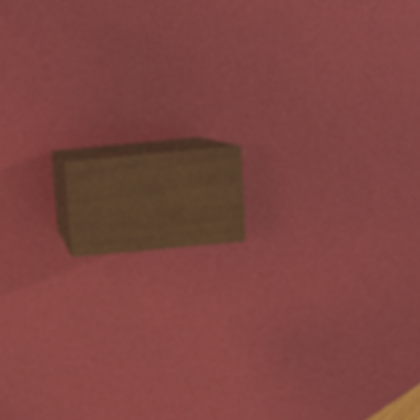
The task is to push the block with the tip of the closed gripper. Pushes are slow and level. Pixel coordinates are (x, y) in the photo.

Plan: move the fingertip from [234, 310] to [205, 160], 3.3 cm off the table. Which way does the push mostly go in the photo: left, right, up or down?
up

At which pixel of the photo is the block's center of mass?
[140, 192]

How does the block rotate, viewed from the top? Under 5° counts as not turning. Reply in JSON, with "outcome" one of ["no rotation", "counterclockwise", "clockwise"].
{"outcome": "counterclockwise"}
